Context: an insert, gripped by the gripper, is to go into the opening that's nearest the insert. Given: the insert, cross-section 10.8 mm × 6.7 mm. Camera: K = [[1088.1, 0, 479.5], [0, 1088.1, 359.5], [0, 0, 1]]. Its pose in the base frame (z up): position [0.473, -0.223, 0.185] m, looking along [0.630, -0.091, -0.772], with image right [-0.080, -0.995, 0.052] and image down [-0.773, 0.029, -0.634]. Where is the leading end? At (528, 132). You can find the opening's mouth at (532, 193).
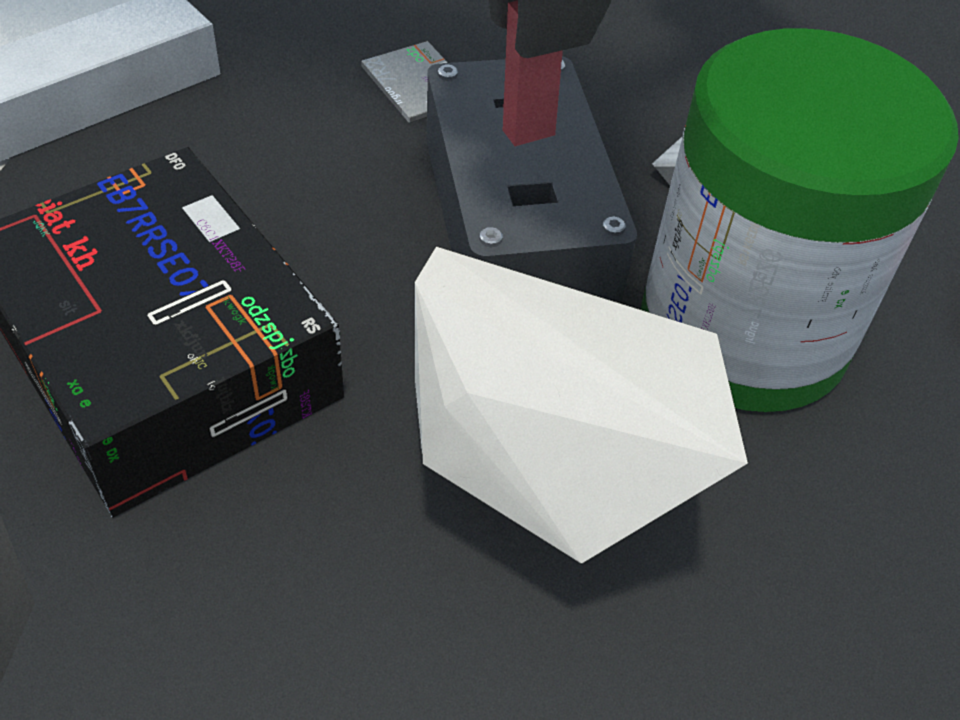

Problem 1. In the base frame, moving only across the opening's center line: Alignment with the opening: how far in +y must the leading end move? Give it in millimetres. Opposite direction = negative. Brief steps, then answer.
Move right ≈ 2.6 mm, along [-0.18, -0.98, 0.00]
Move away from the camera ≈ -0.5 mm, along [0.98, -0.18, 0.00]
y: 2.6 × -0.98 + -0.5 × -0.18 = -2.5 mm
Final answer: -2.5
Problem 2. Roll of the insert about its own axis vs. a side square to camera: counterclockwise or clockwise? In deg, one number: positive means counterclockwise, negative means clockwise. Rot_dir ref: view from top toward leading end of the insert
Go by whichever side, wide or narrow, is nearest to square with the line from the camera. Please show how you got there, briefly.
Across its leading end, its midline runs from (508, 138) to (548, 127)
Square to the camera, that would run from (506, 131) to (551, 134)
So it's rolled about 29° counterclockwise
Final answer: 29
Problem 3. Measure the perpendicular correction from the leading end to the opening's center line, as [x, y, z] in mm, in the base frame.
[-0.9, -2.5, 0.0]
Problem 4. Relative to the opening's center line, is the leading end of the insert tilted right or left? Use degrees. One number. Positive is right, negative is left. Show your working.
Leading end at (528, 132)
10 mm back along its center line: (531, 98)
If it were straight, that would be at (532, 98)
The difference has a component of 1.5 px left
At about 4.27 px/mm, that's 1.5 / 4.27 = 0.4 mm
Its top leans asin(0.4 / 10) = 2° that way, so its leading end points right
Final answer: 2
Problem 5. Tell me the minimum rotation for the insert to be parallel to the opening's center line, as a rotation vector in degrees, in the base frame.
[2, -1, 0]
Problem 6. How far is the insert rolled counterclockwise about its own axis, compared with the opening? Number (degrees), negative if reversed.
15
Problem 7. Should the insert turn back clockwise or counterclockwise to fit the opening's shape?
clockwise
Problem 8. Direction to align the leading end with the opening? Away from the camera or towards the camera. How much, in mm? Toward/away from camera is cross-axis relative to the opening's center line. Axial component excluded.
0.5 mm towards
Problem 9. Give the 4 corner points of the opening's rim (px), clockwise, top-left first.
(507, 185), (551, 182), (558, 202), (513, 205)
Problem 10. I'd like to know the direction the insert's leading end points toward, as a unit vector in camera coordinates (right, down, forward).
[-0.02, 0.65, 0.76]
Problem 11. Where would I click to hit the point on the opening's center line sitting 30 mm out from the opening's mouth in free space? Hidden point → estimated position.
(544, 97)
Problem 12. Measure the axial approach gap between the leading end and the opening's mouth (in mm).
18.8
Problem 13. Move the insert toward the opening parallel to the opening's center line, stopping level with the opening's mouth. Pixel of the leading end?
(522, 191)
